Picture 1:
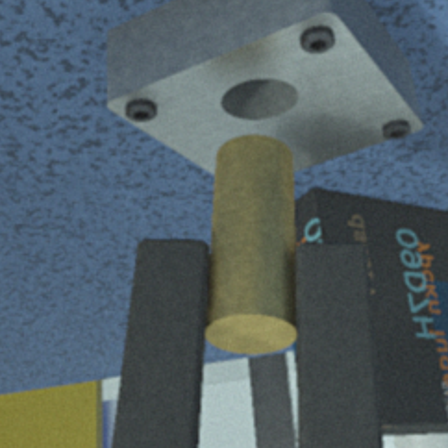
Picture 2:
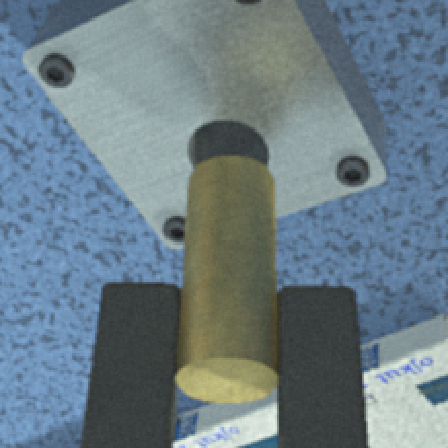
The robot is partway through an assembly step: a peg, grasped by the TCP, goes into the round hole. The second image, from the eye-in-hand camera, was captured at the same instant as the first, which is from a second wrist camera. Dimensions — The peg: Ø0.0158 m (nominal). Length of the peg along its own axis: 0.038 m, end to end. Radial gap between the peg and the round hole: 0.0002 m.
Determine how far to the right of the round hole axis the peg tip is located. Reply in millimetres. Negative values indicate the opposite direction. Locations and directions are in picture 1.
-2.4
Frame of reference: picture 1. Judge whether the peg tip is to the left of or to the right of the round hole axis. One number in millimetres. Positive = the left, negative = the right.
2.4
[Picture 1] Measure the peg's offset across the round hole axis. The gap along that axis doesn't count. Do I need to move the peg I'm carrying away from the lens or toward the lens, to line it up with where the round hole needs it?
I need to move it toward the lens.
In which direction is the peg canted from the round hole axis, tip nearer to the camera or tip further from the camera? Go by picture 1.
Further
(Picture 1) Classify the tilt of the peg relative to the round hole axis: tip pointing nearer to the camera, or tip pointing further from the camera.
Further
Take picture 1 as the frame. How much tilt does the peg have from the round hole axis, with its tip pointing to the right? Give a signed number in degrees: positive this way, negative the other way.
6
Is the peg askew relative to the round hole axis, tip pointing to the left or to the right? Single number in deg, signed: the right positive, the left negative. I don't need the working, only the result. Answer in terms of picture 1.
6
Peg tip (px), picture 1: (254, 159)
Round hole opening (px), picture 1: (259, 100)
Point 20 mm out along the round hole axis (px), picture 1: (270, 187)
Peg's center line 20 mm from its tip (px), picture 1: (252, 243)
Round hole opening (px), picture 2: (228, 154)
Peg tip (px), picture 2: (231, 184)
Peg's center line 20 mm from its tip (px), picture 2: (229, 278)
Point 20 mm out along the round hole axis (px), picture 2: (213, 223)
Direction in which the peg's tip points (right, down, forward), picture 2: [0.00, -0.80, 0.60]
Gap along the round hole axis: 12.2 mm
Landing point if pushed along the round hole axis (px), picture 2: (239, 143)
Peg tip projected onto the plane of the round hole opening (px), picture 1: (249, 107)
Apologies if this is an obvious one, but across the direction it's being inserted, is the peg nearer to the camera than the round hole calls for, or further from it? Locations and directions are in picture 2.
nearer
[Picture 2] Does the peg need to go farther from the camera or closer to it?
Farther from the camera, by 3.0 mm.
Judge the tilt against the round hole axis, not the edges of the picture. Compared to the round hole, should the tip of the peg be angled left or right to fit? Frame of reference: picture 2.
Right.
